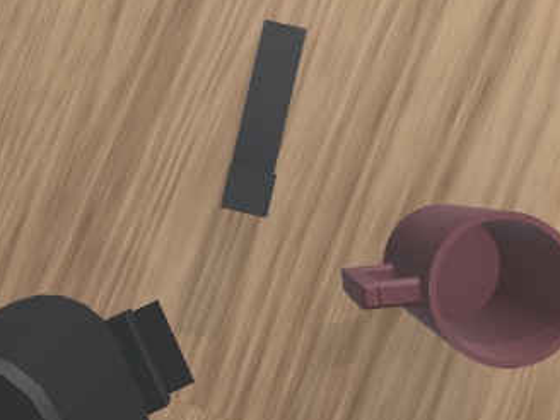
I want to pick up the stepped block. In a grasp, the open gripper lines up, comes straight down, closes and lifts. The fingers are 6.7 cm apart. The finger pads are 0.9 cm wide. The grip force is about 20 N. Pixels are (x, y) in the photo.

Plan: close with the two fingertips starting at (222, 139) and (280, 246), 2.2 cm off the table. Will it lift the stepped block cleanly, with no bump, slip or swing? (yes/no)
yes
